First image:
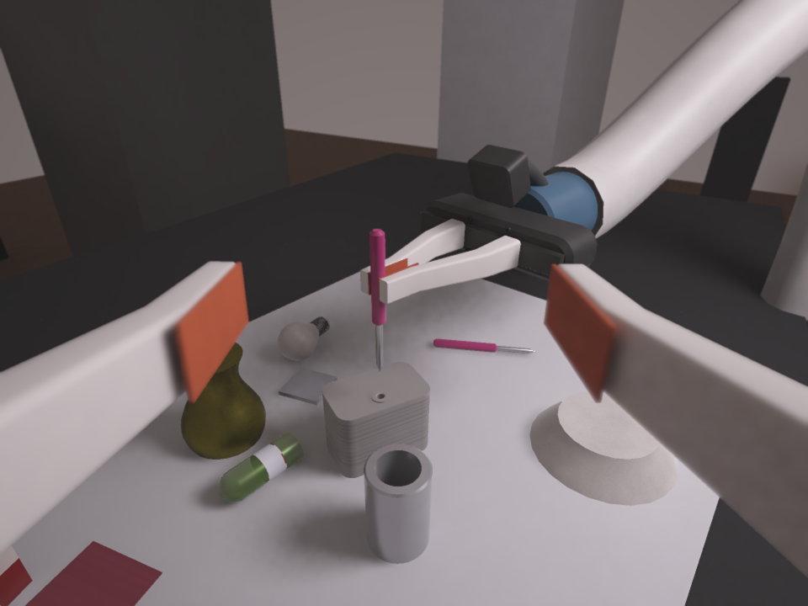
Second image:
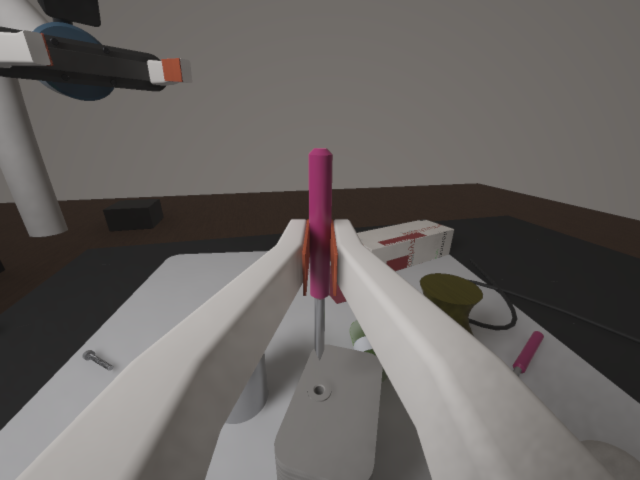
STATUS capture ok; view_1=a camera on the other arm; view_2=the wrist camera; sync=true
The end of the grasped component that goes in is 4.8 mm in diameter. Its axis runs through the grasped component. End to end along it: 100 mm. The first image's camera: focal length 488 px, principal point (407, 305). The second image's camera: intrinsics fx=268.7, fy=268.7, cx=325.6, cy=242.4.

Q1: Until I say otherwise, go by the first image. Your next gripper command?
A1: It's lined up and straight, so slide it straight in.
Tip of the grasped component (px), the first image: (379, 371)
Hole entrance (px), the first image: (380, 395)
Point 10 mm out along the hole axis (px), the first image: (380, 384)
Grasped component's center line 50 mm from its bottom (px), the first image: (378, 306)
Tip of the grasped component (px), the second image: (319, 360)
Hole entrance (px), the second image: (319, 389)
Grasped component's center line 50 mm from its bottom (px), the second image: (320, 271)
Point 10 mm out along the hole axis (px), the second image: (319, 375)
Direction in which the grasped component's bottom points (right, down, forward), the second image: [-0.01, 0.92, 0.38]
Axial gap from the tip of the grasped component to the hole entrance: 20 mm
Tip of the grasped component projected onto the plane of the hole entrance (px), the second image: (319, 389)
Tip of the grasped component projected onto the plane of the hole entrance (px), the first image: (380, 395)
